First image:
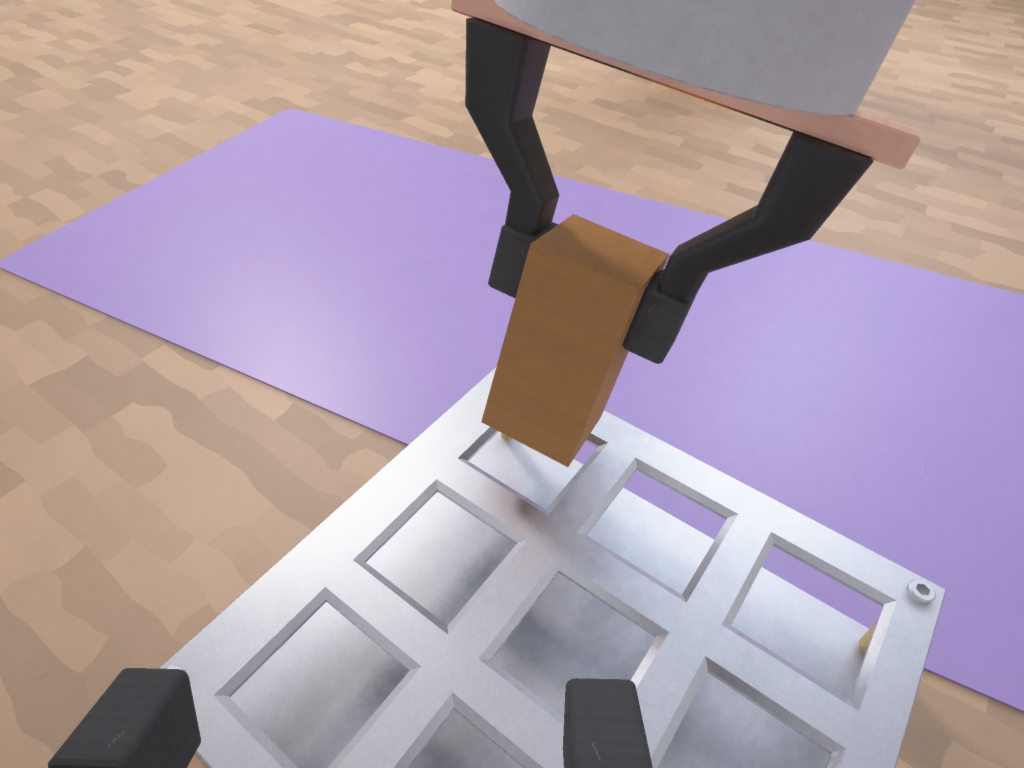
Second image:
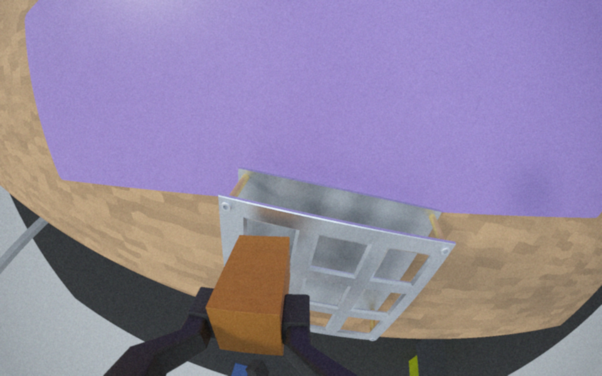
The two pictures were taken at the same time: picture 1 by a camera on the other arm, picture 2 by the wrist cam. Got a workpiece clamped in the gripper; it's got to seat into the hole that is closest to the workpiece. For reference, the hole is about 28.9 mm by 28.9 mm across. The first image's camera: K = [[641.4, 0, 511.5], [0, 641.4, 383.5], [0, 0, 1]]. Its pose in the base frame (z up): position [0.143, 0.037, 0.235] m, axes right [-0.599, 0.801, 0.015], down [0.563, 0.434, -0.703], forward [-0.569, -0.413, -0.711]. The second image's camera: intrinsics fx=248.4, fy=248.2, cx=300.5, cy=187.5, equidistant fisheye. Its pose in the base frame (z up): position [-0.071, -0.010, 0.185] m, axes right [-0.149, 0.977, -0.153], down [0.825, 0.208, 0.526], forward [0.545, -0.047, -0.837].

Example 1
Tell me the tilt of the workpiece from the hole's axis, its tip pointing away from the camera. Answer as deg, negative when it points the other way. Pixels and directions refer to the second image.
15
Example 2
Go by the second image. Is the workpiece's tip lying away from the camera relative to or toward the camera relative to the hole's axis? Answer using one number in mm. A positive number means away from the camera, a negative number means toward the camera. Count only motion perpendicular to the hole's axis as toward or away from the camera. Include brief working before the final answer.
The second image: tip at [265, 256], hole at [269, 243]
The first image: tip at [543, 420], hole at [533, 450]
Let g be the gap along the axis, d the offset away from the second image's camera, and s the offset to the right in the second image
s ≈ 0.7 mm
In the second image it looks 7.6 mm out along the axis: 0.74 g + 0.67 d = 7.6
In the first image it looks 8.9 mm out along the axis: 0.63 g - 0.58 d - 0.52 s = 8.9
Solving: g = 12.5 mm, d = -2.4 mm
=> -2.4
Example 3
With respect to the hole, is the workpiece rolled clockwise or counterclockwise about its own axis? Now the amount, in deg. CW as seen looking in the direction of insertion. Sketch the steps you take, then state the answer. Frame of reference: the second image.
Across its tip, its midline runs from [242, 255] to [289, 257]
Matched to the hole, that would run from [242, 252] to [289, 260]
So it's rolled about 9° counterclockwise
=> counterclockwise, 9°
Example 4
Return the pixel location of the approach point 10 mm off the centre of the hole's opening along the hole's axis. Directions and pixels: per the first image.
[535, 428]
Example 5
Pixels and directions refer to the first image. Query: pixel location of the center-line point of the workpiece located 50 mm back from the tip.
[596, 268]
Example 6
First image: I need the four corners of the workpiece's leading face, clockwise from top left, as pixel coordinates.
[521, 378], [600, 417], [567, 468], [480, 422]
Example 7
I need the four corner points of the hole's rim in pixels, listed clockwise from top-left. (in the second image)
[246, 220], [295, 231], [289, 263], [246, 253]
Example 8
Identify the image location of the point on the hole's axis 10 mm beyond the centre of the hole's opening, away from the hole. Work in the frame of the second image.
[264, 255]
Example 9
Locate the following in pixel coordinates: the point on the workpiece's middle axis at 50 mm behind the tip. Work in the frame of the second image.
[248, 324]
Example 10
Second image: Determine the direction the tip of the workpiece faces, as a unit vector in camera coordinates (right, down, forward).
[0.02, -0.32, 0.95]
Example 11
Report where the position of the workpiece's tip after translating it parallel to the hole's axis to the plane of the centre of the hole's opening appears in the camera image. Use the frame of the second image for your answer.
[271, 241]
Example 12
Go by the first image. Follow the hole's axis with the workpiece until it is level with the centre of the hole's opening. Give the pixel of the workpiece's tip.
[541, 447]
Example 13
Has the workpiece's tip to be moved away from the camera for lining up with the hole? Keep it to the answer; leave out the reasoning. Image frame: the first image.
no
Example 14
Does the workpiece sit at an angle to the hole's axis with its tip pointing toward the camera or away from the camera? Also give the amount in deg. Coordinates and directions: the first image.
toward, 9°
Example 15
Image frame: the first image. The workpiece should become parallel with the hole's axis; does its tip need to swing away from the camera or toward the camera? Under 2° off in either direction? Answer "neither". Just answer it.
away
